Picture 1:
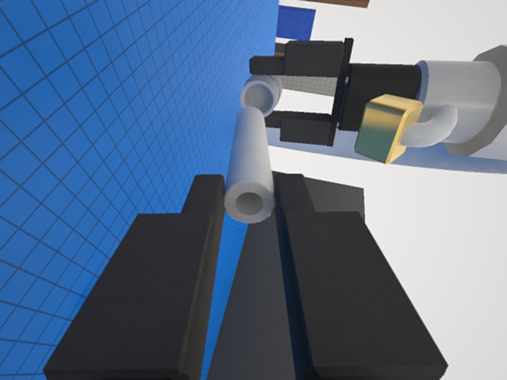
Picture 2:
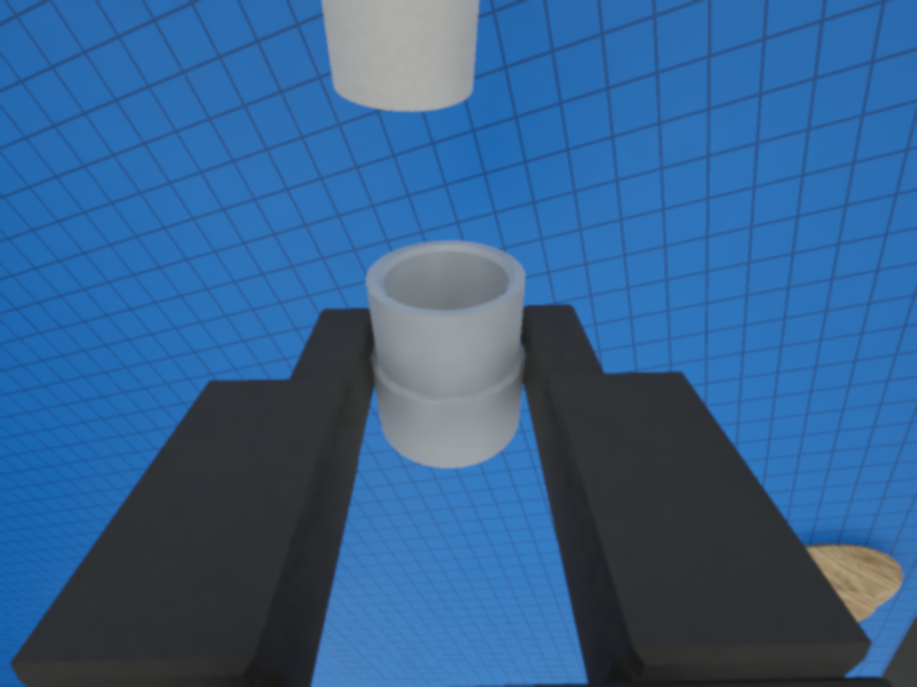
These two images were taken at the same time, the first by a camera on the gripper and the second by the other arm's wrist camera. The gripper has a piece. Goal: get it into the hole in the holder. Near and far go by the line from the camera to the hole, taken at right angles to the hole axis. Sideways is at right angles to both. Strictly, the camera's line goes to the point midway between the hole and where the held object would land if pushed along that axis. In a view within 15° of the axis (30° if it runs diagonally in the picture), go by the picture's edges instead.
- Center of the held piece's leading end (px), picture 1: (250, 120)
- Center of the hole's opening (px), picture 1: (257, 100)
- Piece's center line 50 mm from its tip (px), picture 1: (250, 148)
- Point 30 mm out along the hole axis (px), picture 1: (250, 112)
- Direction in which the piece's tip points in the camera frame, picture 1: [-0.01, -0.55, 0.84]
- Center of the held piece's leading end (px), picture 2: (404, 83)
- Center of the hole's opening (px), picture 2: (445, 273)
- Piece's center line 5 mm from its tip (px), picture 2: (402, 44)
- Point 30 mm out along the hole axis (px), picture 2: (440, 97)
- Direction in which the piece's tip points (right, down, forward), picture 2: [-0.06, 0.67, 0.74]
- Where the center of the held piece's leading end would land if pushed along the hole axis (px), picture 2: (417, 273)
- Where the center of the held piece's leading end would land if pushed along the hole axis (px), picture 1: (257, 106)
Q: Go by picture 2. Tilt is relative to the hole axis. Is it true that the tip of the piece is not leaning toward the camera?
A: Yes
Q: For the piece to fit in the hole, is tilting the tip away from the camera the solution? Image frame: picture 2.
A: No
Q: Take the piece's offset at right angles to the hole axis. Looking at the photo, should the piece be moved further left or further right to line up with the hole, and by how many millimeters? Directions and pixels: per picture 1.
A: Further left, 3 mm
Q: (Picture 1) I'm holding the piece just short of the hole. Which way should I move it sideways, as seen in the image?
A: Left.
